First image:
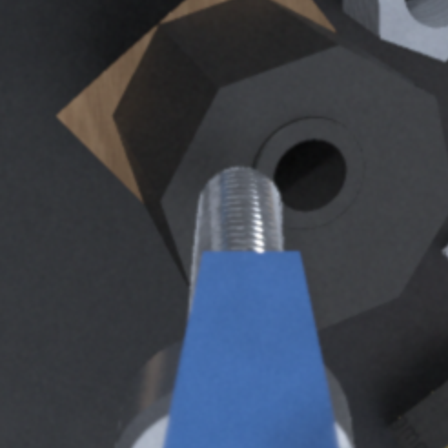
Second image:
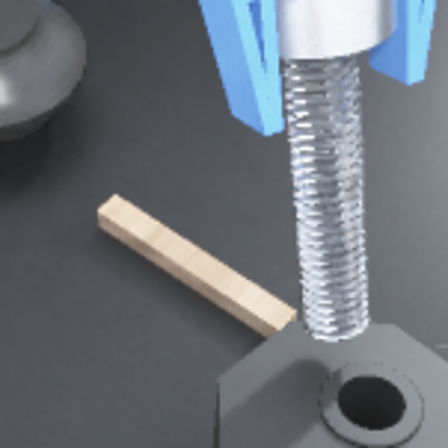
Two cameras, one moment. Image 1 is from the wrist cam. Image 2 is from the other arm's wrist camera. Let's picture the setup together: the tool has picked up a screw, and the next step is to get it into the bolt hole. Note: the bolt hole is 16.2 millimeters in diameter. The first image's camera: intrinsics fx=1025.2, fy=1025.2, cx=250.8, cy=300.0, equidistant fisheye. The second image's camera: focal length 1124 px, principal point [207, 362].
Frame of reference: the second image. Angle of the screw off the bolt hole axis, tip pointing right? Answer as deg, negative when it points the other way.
12
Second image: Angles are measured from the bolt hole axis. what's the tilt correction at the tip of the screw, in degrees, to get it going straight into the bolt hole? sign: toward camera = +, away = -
-12°
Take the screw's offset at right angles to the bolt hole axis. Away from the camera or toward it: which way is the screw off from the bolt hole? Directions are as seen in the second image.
away
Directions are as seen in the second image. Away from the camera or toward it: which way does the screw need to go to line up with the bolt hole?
toward
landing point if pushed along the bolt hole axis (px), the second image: [330, 349]
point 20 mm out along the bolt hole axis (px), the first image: [346, 213]
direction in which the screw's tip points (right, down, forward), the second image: [0.11, 0.79, 0.60]
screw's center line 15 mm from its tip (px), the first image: [239, 236]
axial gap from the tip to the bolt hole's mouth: 9.9 mm
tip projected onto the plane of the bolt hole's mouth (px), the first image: [226, 184]
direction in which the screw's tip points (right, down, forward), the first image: [0.00, -0.49, 0.87]
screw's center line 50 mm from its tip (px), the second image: [324, 131]
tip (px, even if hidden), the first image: [240, 202]
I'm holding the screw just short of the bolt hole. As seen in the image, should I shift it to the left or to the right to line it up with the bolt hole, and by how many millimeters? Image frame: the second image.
To the right, 12.5 mm
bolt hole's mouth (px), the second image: [371, 402]
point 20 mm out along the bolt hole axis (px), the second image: [386, 349]
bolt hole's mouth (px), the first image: [310, 175]
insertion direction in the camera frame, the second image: [-0.05, 0.62, 0.78]
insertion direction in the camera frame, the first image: [-0.29, -0.46, 0.84]
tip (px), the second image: [335, 323]
